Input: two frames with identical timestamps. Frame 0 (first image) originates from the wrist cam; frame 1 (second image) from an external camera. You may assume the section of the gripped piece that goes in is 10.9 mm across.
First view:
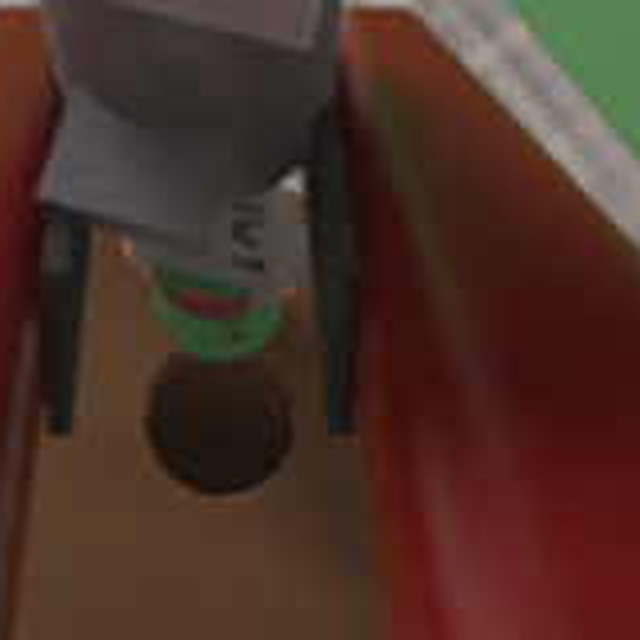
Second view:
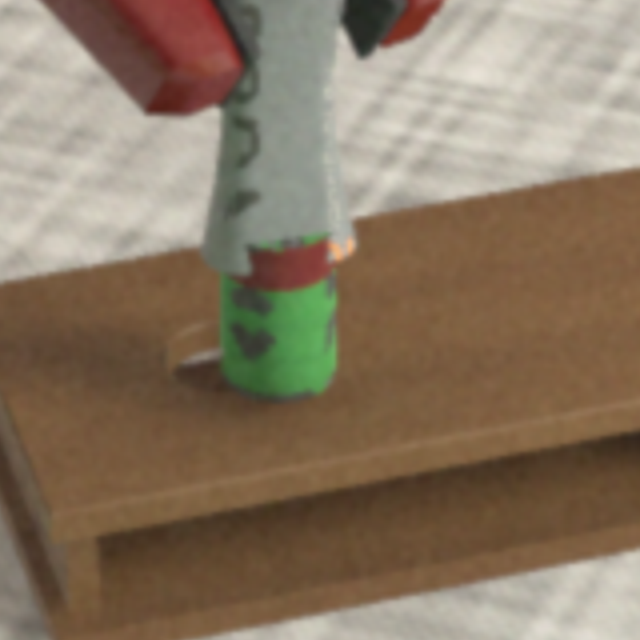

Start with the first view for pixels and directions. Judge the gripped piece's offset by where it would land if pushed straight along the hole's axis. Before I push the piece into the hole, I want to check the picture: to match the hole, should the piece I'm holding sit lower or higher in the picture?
lower
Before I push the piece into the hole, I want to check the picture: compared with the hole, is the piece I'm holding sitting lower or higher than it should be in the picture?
higher
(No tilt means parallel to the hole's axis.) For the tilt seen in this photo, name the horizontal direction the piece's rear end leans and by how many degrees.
Left, 2°
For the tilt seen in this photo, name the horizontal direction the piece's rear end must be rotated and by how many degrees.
Right, 2°
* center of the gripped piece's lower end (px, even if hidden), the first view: (220, 297)
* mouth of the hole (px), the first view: (221, 416)
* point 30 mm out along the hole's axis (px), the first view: (225, 315)
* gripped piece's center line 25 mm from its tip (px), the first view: (210, 195)
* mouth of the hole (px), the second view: (229, 354)
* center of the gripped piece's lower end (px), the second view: (278, 373)
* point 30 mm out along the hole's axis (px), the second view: (215, 86)
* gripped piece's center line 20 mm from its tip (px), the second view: (278, 191)
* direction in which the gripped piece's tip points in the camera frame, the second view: [0.01, 0.89, 0.45]
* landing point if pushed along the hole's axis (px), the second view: (279, 397)
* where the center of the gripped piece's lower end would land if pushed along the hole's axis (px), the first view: (219, 306)
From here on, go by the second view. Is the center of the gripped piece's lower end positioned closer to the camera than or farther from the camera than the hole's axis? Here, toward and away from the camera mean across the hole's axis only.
closer
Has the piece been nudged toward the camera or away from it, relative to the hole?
Toward it
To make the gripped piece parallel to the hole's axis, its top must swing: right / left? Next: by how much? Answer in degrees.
2° left
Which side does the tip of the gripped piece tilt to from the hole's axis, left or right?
left
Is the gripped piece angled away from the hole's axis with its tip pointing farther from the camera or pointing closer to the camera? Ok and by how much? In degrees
0°
